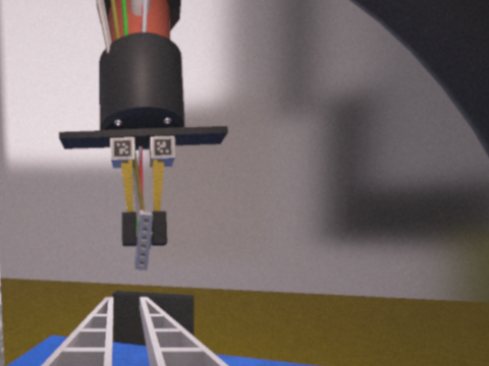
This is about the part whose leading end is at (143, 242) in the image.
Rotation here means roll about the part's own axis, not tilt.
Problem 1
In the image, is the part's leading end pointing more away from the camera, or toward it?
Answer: Toward
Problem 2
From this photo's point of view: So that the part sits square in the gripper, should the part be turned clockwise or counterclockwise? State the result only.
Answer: Counterclockwise
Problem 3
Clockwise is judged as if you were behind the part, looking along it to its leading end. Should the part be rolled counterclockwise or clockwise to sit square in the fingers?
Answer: Clockwise
